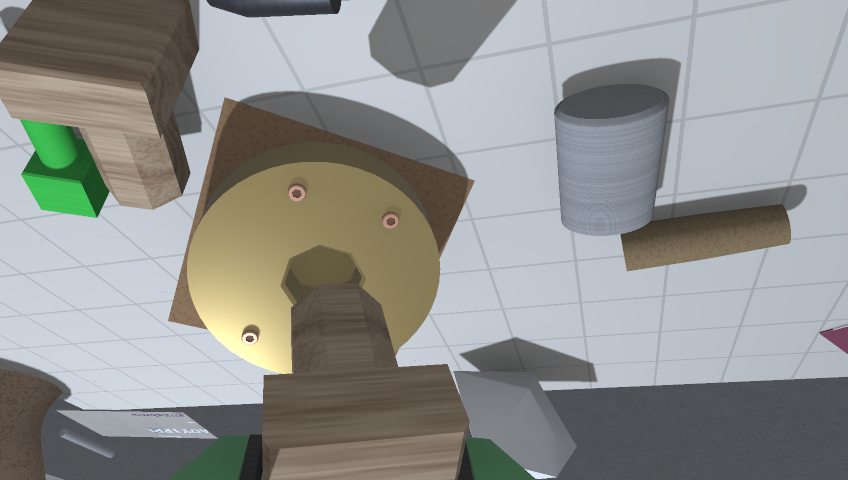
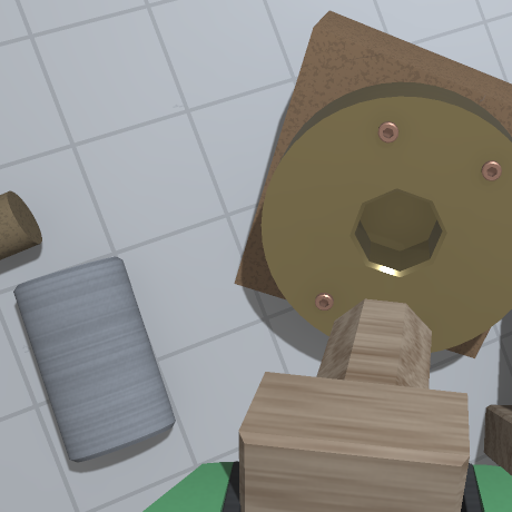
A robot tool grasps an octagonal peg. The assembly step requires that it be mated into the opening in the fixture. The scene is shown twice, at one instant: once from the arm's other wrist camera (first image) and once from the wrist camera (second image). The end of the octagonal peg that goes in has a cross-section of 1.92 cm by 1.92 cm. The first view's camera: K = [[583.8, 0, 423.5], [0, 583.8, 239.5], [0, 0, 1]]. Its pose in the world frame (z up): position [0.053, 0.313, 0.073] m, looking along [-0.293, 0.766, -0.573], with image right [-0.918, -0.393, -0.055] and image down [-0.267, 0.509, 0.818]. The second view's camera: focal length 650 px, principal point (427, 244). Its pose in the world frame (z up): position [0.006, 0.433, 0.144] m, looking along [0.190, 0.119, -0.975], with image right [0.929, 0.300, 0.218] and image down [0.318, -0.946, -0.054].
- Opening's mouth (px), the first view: (323, 282)
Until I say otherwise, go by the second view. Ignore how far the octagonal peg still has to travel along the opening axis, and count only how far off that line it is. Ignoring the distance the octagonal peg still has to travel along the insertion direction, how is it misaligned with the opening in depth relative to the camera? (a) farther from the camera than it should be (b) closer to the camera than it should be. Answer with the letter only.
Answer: a
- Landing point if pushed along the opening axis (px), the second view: (384, 269)
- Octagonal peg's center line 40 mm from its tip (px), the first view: (359, 469)
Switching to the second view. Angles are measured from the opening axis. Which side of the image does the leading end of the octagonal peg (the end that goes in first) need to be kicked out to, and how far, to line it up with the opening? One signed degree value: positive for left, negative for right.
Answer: 4.2°
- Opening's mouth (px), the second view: (398, 234)
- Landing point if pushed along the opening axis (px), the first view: (334, 251)
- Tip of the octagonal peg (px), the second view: (381, 343)
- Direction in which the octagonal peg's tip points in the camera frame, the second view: [0.03, -0.40, 0.91]
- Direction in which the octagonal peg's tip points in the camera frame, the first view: [-0.22, -0.47, 0.85]
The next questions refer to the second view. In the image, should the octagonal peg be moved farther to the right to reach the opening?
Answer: Yes
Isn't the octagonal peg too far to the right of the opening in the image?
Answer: No
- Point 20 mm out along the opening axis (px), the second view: (398, 273)
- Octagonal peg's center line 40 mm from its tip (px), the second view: (354, 495)
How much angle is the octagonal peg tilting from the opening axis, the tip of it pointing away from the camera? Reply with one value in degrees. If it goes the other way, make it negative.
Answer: 1.2
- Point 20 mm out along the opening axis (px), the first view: (323, 324)
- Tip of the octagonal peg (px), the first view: (336, 321)
